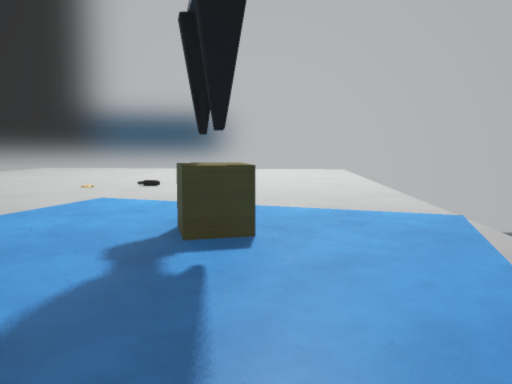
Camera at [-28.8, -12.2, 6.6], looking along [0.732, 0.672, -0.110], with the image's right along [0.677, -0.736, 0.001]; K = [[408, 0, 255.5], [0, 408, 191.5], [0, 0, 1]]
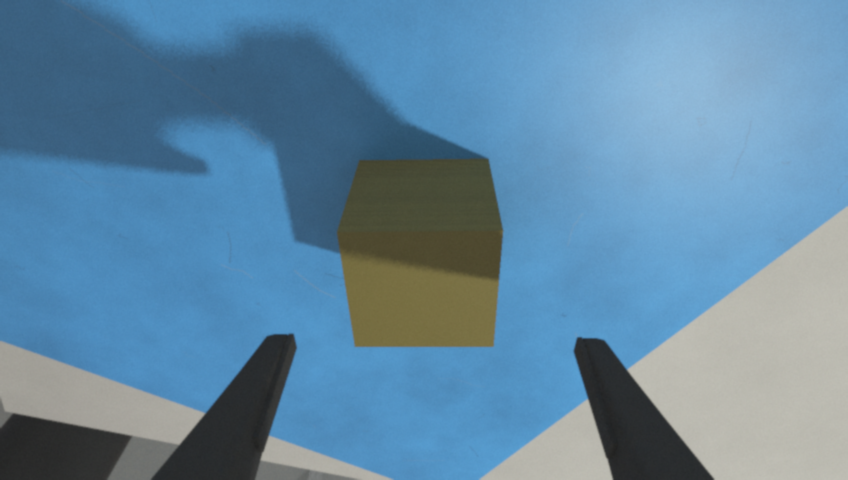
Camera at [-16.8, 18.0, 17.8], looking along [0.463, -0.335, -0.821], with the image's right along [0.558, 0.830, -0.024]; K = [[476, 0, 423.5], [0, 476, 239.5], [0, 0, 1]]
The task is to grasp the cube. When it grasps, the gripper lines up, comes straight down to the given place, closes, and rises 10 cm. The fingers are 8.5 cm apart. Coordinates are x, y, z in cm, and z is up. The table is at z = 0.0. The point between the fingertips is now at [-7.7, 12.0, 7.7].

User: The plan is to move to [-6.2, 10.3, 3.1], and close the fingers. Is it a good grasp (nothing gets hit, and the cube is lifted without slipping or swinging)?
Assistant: Yes.

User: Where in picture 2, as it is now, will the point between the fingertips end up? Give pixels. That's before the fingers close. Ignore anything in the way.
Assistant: [420, 296]

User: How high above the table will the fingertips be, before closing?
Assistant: 3.1 cm
